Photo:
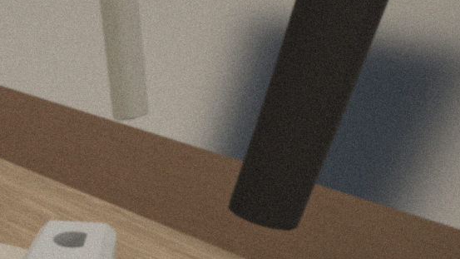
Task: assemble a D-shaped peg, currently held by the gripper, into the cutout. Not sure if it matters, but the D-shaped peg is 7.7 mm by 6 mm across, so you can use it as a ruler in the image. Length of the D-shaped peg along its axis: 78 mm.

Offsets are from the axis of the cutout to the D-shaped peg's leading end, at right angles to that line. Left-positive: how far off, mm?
-11.9 mm
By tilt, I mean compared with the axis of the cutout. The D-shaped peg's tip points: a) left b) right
b
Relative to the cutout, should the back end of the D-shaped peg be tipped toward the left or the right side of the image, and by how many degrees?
Toward the right side, 8.1 degrees
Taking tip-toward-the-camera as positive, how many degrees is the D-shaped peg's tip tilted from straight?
3.5 degrees
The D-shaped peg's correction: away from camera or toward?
Toward the camera.
